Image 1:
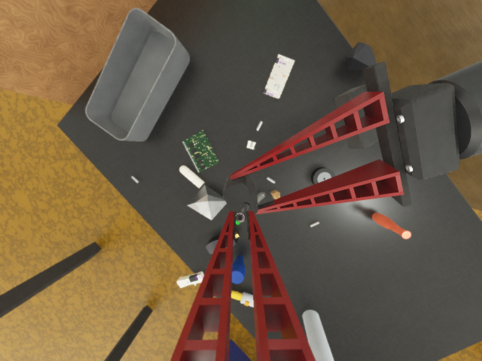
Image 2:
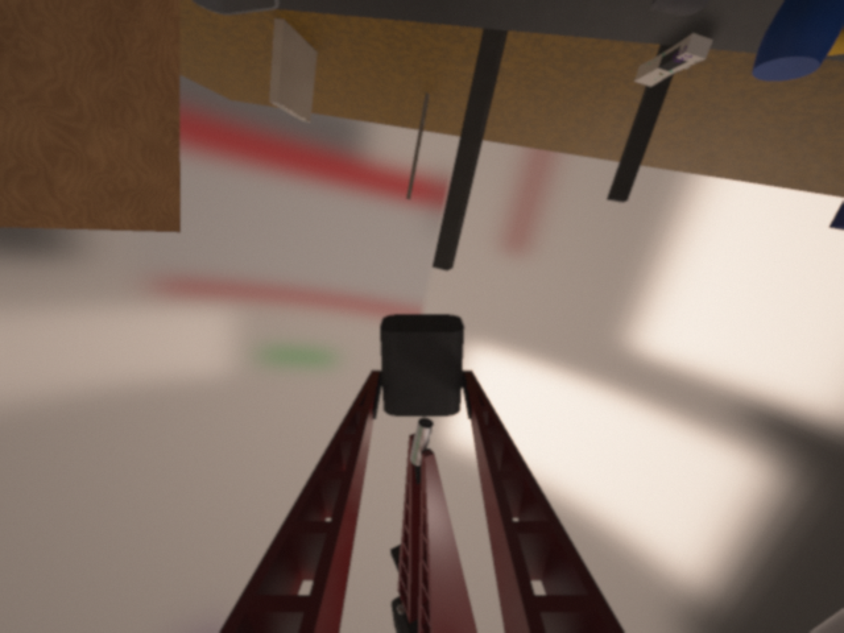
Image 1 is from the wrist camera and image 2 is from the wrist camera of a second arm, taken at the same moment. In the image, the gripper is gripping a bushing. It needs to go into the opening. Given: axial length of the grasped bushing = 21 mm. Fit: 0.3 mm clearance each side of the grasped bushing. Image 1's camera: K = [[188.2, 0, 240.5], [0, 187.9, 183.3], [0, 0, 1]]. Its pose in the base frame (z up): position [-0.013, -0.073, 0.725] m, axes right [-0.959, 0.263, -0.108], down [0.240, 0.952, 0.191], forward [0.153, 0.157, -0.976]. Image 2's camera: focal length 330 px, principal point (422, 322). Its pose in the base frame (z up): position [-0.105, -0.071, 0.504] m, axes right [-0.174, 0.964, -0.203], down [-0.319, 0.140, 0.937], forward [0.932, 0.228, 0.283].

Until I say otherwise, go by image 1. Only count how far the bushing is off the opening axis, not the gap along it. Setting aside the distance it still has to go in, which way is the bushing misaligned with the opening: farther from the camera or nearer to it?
Nearer

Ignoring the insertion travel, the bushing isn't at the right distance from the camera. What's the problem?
It's too close to the camera.

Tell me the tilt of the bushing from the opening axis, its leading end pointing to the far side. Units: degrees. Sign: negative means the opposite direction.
7

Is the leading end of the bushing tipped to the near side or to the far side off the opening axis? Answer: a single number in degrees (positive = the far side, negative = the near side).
7

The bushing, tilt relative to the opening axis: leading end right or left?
right

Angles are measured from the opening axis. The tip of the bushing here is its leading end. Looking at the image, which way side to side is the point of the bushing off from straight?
Right

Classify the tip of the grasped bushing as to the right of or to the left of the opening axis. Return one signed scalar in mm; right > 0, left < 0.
-0.4
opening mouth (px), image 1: (245, 206)
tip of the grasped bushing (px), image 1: (244, 206)
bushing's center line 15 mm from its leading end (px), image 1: (241, 214)
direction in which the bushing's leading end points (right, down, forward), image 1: [0.18, -0.26, 0.95]
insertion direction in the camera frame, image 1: [0.05, -0.38, 0.92]
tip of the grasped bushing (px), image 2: (425, 422)
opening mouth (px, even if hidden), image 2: (434, 404)
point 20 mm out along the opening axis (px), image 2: (434, 443)
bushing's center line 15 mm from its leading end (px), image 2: (419, 449)
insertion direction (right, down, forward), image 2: [0.00, -0.95, -0.32]
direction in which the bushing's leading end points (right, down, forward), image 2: [0.17, -0.91, -0.38]
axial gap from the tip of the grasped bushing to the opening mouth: 8.1 mm
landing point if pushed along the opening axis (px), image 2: (425, 406)
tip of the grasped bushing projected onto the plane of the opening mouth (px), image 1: (245, 202)

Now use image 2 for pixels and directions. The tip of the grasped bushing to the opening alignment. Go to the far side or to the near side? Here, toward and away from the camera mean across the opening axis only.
far side
